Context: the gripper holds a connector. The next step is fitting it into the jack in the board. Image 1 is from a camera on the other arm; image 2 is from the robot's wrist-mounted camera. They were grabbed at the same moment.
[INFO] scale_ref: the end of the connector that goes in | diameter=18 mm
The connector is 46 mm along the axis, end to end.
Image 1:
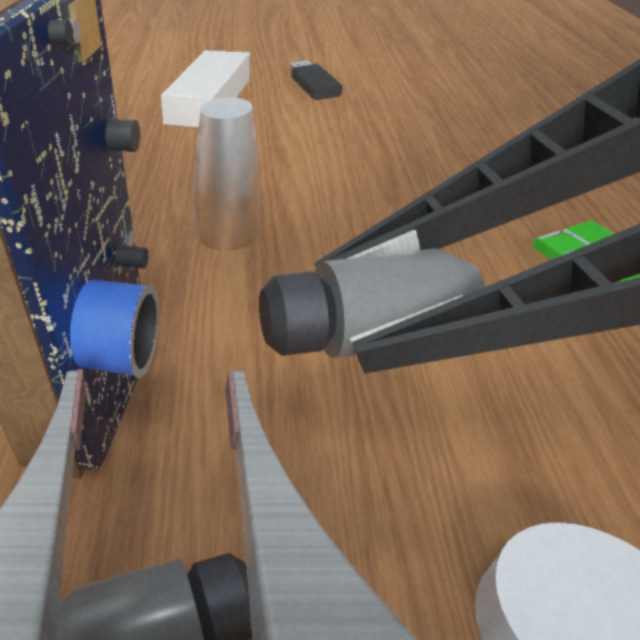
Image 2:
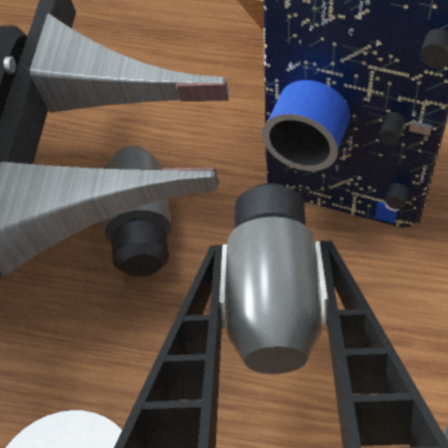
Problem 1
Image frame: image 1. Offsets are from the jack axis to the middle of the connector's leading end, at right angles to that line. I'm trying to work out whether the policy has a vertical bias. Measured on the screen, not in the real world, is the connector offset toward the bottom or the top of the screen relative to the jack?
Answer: Top

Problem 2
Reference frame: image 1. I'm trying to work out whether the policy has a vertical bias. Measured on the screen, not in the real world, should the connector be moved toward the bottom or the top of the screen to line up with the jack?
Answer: Bottom

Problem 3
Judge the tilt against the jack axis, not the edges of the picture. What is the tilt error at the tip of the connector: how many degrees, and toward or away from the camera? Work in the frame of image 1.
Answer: 16° toward the camera

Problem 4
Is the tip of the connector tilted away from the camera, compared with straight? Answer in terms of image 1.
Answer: No

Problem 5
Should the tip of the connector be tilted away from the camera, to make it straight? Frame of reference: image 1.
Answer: Yes

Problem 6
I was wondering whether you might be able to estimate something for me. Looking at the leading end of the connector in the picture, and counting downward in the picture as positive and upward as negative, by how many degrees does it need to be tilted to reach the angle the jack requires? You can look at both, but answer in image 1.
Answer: -14°

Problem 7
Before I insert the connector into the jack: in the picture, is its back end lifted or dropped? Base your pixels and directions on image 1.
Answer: Lifted

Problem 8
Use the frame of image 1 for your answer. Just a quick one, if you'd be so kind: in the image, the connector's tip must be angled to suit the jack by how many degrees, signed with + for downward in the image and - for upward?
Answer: -14°

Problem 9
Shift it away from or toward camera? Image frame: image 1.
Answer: Away

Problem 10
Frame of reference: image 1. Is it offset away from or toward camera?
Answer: Toward

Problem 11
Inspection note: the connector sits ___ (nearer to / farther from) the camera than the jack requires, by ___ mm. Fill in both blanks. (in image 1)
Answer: Nearer to, 5.5 mm
